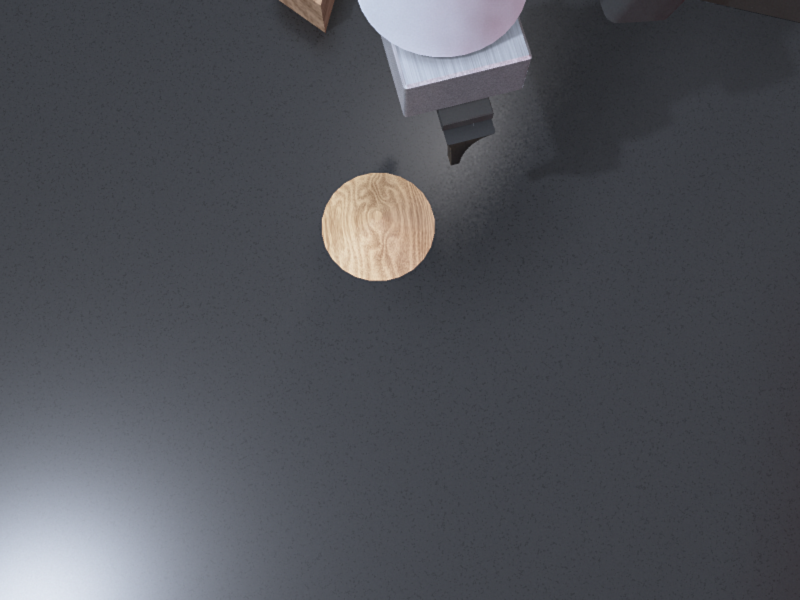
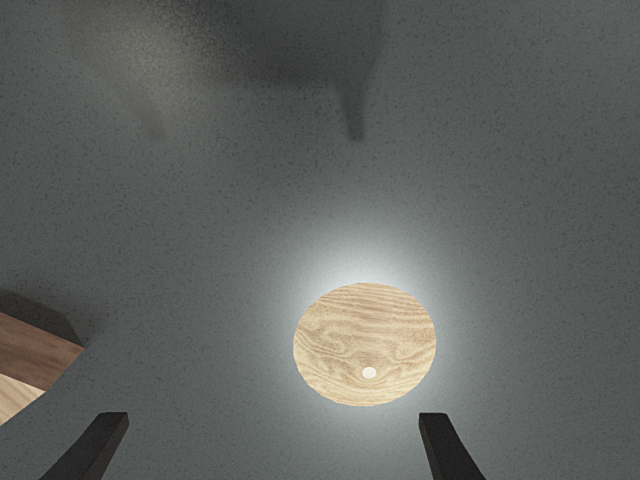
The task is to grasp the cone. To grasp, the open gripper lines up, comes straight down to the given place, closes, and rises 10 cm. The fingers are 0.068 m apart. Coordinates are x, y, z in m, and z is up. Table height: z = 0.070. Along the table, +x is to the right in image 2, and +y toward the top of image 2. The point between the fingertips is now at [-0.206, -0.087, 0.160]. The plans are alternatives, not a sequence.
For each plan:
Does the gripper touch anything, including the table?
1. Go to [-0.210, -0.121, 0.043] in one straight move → Yes
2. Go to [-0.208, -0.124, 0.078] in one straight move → Yes
